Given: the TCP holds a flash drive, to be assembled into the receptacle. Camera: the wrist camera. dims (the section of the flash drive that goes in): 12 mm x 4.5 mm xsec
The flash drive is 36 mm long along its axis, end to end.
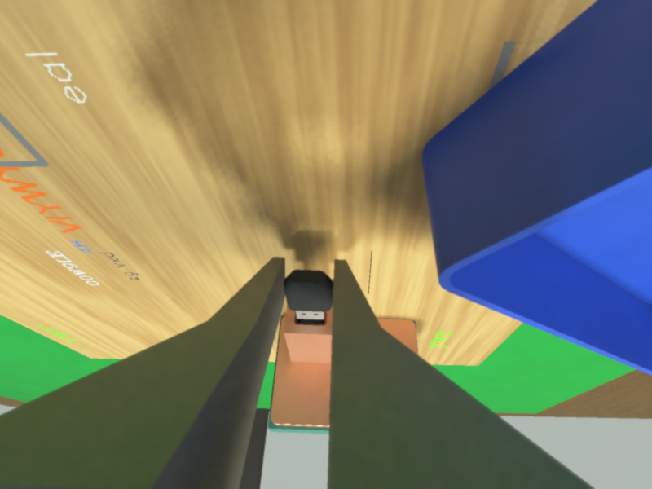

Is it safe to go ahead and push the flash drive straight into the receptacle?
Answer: Yes. It's lined up and straight, so push it straight in.
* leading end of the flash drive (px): (310, 314)
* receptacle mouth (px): (310, 317)
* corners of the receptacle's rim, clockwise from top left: (297, 311), (325, 312), (324, 323), (296, 322)
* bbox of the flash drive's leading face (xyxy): [296, 309, 324, 319]
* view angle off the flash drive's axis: 22 deg
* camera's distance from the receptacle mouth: 17.2 cm
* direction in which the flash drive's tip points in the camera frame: [-0.03, 0.55, 0.84]
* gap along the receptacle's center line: 4 mm
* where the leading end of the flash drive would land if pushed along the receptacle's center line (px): (310, 317)
